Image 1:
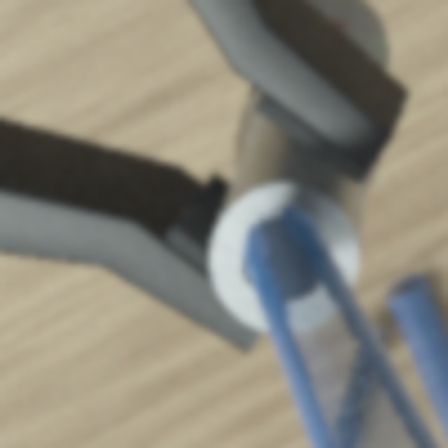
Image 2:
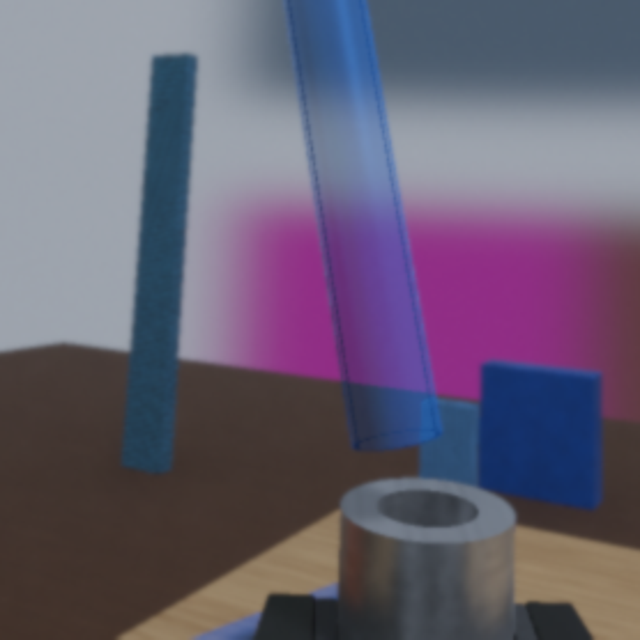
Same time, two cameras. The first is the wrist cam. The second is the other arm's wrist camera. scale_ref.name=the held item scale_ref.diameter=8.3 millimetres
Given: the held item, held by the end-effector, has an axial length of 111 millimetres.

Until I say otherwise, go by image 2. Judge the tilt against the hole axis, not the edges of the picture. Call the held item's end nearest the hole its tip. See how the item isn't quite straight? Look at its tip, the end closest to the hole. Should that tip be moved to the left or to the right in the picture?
Left
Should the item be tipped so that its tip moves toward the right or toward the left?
Its tip should move toward the left.
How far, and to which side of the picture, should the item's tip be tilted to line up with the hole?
12° to the left
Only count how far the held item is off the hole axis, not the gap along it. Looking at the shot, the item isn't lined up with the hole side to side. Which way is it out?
Left
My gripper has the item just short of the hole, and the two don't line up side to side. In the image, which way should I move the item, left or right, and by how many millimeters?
Right, 3 mm
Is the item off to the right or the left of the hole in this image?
The left
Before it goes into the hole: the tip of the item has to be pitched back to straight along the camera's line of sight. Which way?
Away from the lens
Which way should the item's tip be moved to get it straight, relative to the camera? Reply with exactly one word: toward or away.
away
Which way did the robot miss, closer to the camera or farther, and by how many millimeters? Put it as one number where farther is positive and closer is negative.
-2 mm
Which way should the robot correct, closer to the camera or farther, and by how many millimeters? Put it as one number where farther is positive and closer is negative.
+2 mm
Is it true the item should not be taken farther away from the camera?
No
